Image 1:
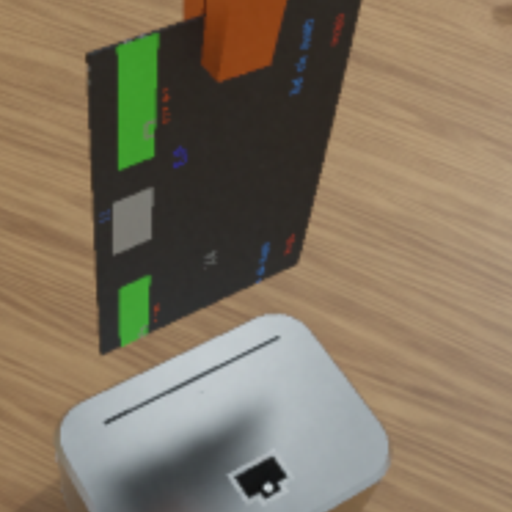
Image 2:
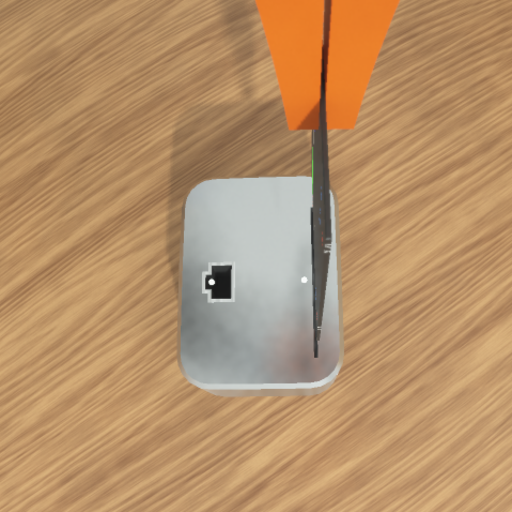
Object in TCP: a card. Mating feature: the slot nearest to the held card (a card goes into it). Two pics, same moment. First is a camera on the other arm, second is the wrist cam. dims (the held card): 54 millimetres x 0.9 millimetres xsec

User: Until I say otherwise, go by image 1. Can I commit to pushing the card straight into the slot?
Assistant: Yes. It's lined up and straight, so guide it straight in.
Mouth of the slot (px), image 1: [194, 378]
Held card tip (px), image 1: [203, 307]
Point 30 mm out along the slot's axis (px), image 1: [202, 315]
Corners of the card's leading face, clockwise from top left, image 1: [104, 351], [291, 264], [293, 267], [106, 354]
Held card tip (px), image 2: [315, 249]
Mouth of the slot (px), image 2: [314, 279]
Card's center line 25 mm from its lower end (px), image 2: [316, 218]
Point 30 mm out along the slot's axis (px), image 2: [315, 253]
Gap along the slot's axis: 33.5 mm
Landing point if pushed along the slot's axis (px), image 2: [314, 279]
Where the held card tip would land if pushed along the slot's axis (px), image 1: [194, 379]
